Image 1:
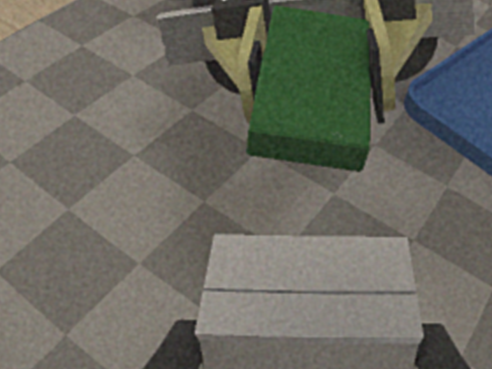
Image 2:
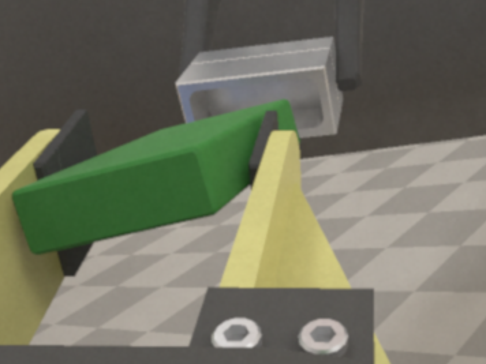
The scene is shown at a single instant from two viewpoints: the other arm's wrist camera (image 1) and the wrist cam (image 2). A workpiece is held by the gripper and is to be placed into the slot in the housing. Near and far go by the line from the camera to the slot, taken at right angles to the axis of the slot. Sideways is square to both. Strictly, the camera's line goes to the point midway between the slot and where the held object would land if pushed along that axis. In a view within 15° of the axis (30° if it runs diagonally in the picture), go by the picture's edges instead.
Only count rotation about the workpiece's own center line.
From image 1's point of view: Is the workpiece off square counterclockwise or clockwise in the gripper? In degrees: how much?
14.6° clockwise

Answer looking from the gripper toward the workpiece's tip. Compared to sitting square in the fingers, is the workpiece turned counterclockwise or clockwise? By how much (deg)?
14.6° counterclockwise

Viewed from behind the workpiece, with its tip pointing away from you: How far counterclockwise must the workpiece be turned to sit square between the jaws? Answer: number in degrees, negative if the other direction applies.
-14.6

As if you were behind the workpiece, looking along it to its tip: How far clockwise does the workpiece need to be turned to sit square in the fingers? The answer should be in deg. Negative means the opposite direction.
+14.6
